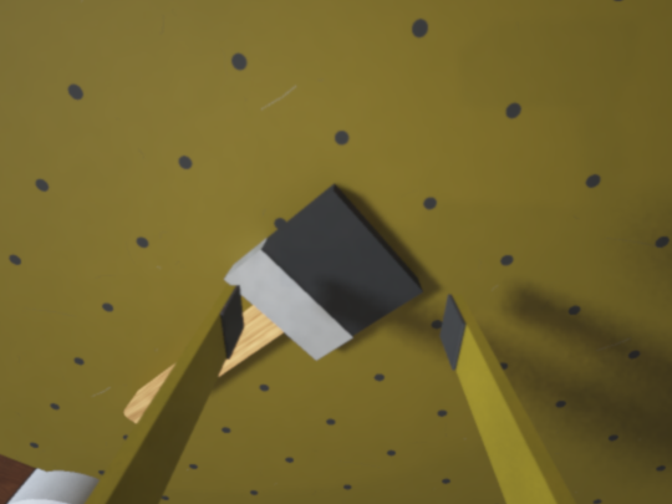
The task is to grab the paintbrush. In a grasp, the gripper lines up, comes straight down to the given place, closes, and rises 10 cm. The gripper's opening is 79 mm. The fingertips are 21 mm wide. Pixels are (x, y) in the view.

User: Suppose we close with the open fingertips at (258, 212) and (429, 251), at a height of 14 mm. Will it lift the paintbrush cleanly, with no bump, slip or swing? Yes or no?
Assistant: No
